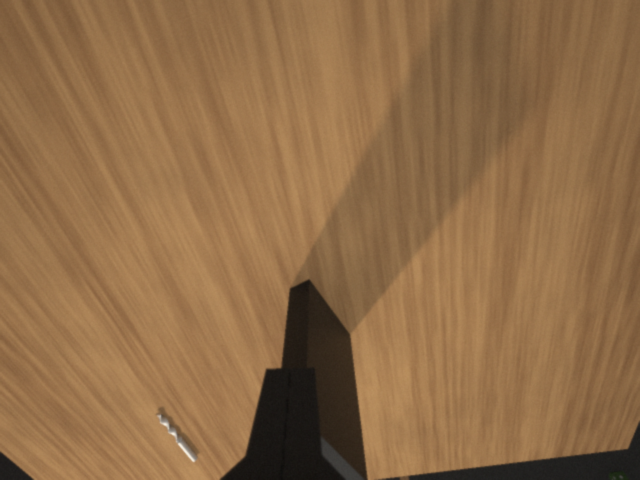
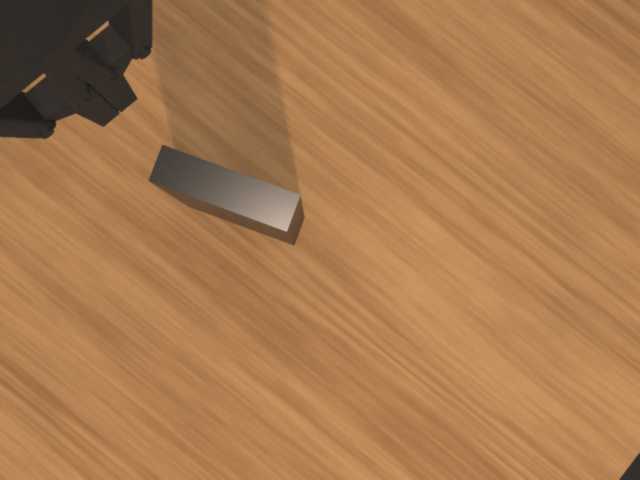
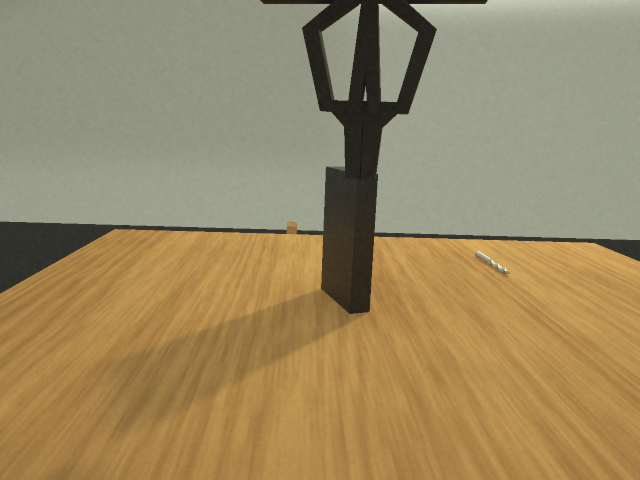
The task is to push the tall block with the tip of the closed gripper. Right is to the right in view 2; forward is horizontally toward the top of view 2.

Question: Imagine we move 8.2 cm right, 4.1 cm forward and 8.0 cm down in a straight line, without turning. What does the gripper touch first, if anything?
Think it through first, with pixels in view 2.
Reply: Path of the gripper's tip: (111, 102) to (329, 56)
Height above the table: 9.2 cm to 1.1 cm
Nothing is in the way.
Answer: Nothing
